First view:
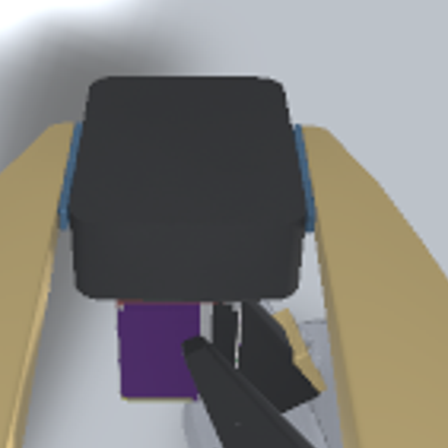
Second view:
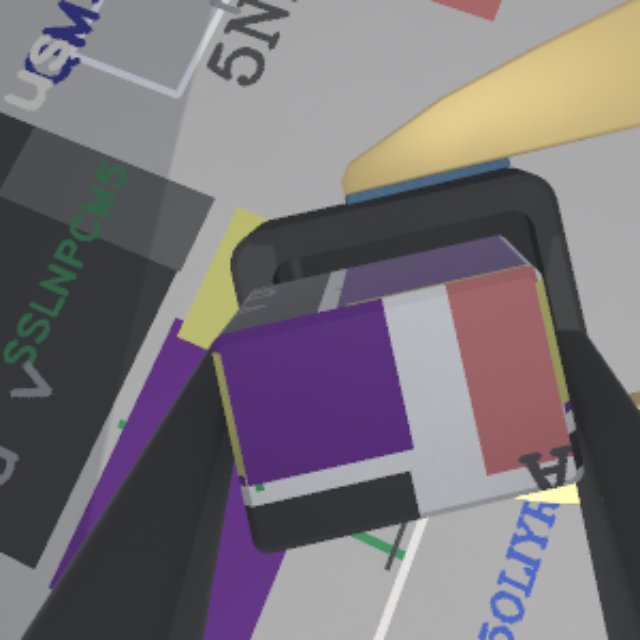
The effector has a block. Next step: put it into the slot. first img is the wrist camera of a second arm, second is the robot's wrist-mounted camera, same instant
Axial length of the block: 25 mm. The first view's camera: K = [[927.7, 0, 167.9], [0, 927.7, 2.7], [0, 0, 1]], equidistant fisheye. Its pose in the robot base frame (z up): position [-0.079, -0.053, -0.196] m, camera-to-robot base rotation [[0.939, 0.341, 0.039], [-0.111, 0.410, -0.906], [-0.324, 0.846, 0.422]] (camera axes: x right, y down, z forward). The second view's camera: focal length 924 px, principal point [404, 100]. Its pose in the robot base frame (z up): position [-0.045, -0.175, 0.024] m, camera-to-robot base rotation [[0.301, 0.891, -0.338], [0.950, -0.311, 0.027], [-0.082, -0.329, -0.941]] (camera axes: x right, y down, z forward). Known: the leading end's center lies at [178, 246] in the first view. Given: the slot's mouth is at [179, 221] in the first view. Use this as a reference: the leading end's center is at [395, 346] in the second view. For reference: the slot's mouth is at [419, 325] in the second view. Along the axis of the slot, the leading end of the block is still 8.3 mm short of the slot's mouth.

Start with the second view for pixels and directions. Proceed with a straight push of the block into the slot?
No. Move the block 3 mm to the right. Then slide it straight in.

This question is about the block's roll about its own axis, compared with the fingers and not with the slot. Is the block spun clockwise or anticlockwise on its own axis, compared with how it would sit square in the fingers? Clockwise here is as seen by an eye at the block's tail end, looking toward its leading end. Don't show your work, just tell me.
Anticlockwise
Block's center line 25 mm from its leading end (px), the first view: [177, 343]
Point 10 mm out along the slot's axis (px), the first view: [178, 265]
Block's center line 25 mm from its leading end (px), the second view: [398, 411]
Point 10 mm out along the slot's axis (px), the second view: [422, 344]
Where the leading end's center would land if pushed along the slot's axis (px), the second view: [394, 330]
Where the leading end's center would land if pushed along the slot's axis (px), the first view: [179, 210]
